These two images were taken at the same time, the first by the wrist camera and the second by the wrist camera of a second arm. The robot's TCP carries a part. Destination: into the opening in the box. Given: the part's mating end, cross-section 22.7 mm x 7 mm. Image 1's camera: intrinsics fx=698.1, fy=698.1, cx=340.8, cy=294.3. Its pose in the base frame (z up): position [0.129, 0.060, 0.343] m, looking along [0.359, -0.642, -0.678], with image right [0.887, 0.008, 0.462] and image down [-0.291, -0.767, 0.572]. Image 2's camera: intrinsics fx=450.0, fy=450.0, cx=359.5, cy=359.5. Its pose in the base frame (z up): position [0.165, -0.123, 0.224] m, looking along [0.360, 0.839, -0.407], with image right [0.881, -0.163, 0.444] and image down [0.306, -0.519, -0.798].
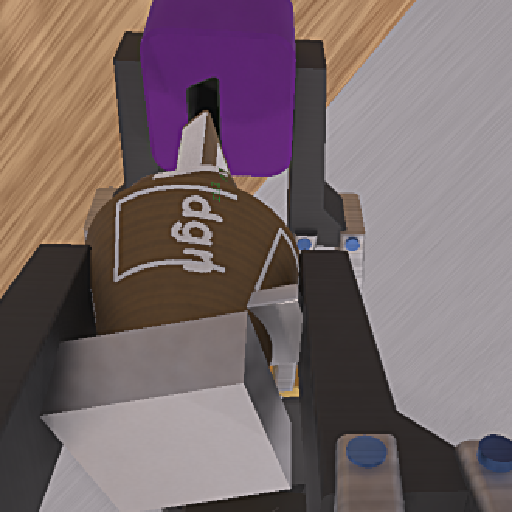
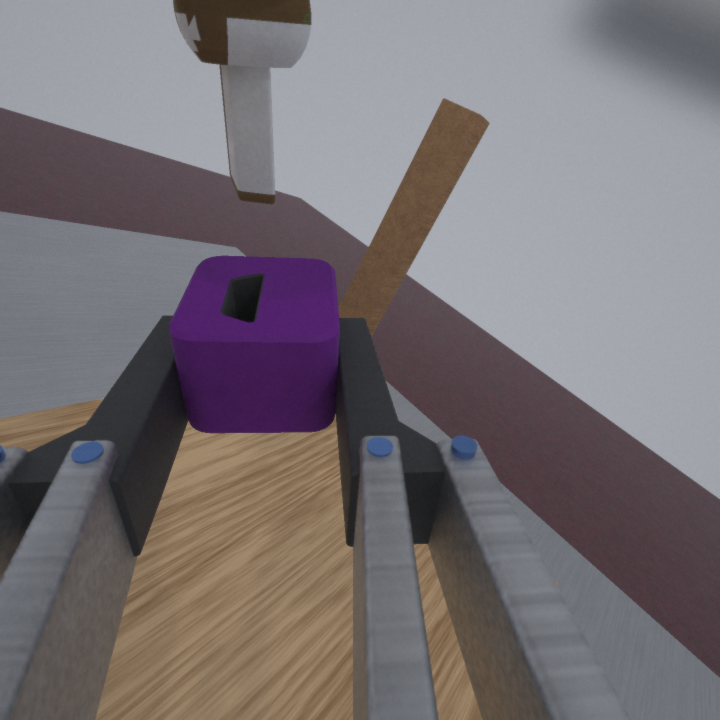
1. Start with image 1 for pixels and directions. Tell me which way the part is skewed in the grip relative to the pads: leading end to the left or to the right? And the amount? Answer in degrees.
0°
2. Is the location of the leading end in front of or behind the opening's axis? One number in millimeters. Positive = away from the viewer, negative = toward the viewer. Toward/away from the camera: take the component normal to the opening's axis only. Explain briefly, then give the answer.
Image 1: leading end at [208, 153], opening at [204, 119]
Image 2: leading end at [250, 188], opening at [243, 295]
Let g be the gap along the axis, d the offset away from image 1's camera, and s the offset to the right in image 1
s ≈ 1.9 mm
In image 1 it looks 7.2 mm out along the axis: 0.53 g + 0.85 d - 0.01 s = 7.2
In image 2 it looks 23.0 mm out along the axis: 0.88 g - 0.46 d - 0.15 s = 23.0
Solving: g = 23.3 mm, d = -6.0 mm
Answer: -6.0
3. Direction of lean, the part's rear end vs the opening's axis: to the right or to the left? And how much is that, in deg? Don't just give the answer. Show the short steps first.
Leading end at [208, 153]
50 mm back along its center line: [191, 315]
If it were straight, that would be at [190, 315]
The difference has a component of 1.0 px to the right
At about 5.78 px/mm, that's 1.0 / 5.78 = 0.2 mm
Its rear end leans asin(0.2 / 50) = 0° that way
Answer: 0°
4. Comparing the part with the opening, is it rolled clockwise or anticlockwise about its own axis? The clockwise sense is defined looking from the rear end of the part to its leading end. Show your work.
Across its leading end, its midline runs from [194, 156] to [222, 150]
Matched to the opening, that would run from [193, 152] to [223, 153]
So it's rolled about 15° anticlockwise
Answer: Anticlockwise
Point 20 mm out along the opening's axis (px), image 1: [198, 165]
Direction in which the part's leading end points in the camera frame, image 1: [-0.07, -0.71, 0.70]
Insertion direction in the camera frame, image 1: [-0.07, -0.71, 0.70]
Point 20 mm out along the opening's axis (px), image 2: [235, 212]
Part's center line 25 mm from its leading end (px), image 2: [240, 50]
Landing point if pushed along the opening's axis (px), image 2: [257, 284]
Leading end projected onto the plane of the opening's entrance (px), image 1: [214, 99]
